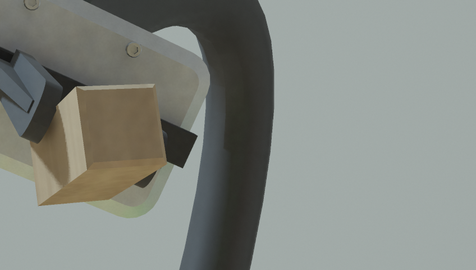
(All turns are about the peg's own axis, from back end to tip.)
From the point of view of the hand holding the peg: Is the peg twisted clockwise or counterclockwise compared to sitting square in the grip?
clockwise

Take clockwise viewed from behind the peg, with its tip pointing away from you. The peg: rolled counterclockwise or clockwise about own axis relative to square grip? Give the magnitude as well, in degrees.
27 deg clockwise

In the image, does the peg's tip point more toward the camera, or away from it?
toward

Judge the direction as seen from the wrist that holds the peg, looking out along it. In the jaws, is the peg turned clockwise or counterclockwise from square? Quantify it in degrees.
27 deg clockwise
